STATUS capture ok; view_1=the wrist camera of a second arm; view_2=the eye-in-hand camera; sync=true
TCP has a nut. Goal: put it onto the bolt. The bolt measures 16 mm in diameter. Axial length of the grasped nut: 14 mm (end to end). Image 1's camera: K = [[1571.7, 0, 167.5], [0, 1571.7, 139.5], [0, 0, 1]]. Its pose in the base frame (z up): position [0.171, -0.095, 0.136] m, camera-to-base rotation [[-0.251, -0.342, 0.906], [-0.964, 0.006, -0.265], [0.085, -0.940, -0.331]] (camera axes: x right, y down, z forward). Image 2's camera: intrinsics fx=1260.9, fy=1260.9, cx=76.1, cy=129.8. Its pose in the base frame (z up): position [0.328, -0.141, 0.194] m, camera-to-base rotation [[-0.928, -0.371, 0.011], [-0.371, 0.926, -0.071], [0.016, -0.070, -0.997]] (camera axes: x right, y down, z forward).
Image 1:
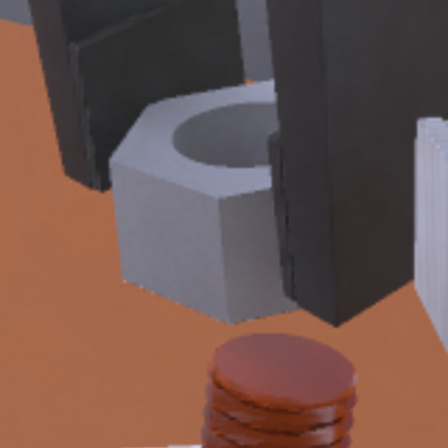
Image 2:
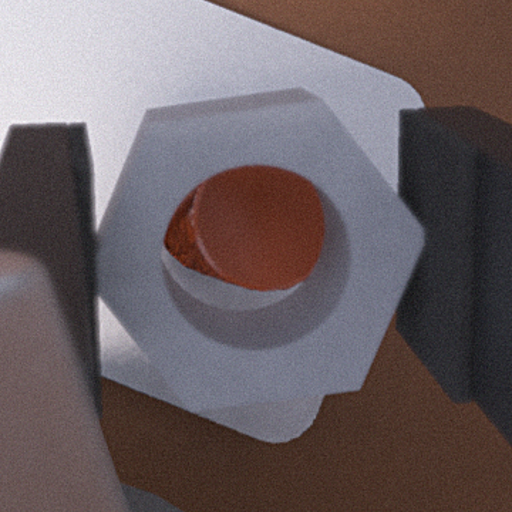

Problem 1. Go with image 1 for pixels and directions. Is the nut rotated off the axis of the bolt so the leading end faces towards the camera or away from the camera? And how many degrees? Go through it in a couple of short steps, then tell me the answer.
If it were straight, the nut would be seen about 67° from end-on
It's seen about 62° from end-on
Its rear end leans 67 - 62 = 5° towards the camera, so its leading end points away from the camera
Final answer: 5° away
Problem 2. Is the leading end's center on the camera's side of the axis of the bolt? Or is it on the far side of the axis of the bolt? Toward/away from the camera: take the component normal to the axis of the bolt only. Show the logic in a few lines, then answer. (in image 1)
Leading end at (261, 253), bolt at (284, 364)
Gap along the axis ≈ 11.0 mm
Pushed straight on, it lands at (250, 349)
Its miss has a component of 10.7 px away from the camera
Scale that way ≈ 4.33 px/mm
Offset = 10.7 / 4.33 = 2.5 mm
Final answer: Far side
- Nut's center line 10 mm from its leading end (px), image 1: (255, 165)
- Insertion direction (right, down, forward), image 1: [-0.09, 0.94, 0.33]
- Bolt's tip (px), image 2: (265, 217)
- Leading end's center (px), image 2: (240, 228)
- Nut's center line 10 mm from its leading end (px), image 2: (251, 249)
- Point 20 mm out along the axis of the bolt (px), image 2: (302, 217)
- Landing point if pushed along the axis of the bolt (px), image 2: (225, 227)
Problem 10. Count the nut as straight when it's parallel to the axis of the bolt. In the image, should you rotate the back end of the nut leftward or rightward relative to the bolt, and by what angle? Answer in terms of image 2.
Rightward, 3°
